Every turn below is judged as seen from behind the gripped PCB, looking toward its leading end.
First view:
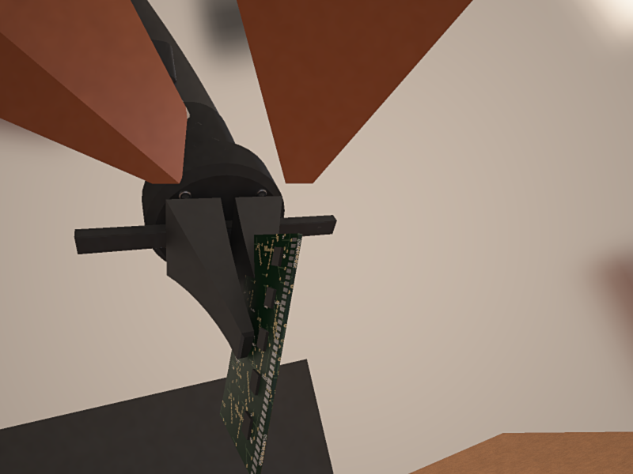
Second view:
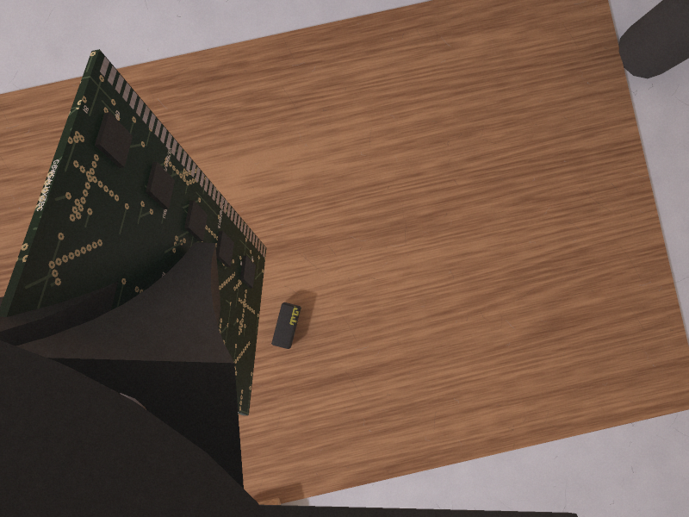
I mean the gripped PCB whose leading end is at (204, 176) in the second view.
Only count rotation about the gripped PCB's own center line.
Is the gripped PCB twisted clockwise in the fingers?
no
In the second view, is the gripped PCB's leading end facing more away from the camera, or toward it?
away
